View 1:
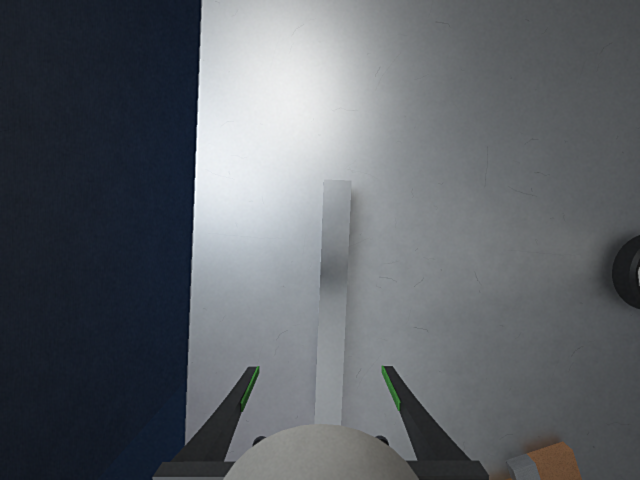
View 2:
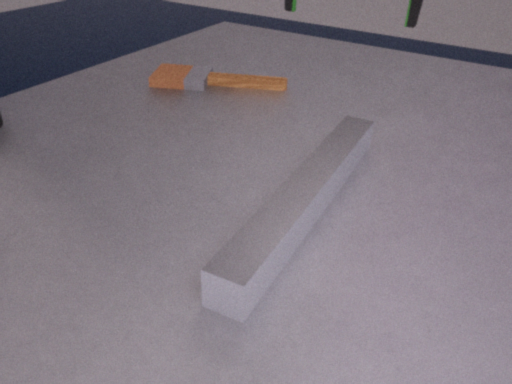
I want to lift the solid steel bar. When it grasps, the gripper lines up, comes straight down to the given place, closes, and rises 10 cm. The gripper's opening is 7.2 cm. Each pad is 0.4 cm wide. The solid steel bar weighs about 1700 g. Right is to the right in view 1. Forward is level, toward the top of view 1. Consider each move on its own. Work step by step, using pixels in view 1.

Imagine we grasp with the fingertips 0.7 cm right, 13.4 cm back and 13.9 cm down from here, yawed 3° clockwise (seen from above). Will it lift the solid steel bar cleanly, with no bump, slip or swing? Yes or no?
Open fingertips: (294, 419) and (357, 422)
Their height above the table: 1.0 cm
Way in: clear.
The fingers overlap it by 1.9 cm from their tips.
Width at the pads: 2.8 cm
Once gripped, the pads press on it head-on.
Weight: about 1700 g
Center of mass: (331, 305), 13.4 cm horizontally from the middle of where it's gripped
That's more twist than the pads can resist.
Answer: No

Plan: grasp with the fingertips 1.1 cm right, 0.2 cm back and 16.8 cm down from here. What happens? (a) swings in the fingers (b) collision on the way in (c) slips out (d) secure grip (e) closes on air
Open fingertips: (299, 298) and (358, 298)
Their height above the table: -2.0 cm
Way in: a finger hits the table at (361, 301).
Answer: b
